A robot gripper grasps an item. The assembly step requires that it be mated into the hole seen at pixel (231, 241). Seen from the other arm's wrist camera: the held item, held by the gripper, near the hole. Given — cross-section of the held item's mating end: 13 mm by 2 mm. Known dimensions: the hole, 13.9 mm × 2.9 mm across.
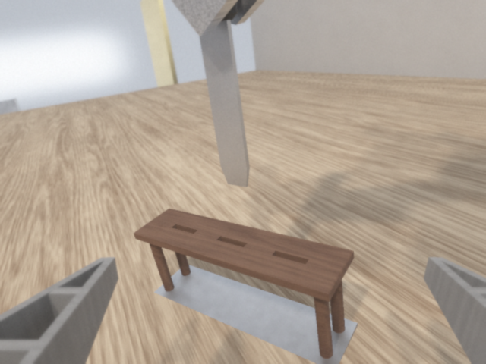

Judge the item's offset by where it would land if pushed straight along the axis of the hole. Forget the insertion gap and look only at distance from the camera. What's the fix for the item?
Move it toward the camera.
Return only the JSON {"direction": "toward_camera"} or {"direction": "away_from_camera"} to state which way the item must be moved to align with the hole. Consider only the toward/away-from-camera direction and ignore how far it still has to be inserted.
{"direction": "toward_camera"}
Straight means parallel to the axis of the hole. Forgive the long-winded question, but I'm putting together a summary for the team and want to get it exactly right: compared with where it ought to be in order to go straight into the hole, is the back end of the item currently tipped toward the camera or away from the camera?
Away
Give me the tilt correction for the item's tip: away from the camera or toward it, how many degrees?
Away from the camera, 2°
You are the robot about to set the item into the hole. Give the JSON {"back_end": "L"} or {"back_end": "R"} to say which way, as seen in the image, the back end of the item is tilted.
{"back_end": "R"}
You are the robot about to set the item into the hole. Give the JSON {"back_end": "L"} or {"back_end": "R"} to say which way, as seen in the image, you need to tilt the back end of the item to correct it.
{"back_end": "L"}
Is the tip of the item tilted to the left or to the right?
The tip is tilted to the left.
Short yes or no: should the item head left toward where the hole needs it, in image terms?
Yes
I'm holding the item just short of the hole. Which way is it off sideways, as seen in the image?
Right.
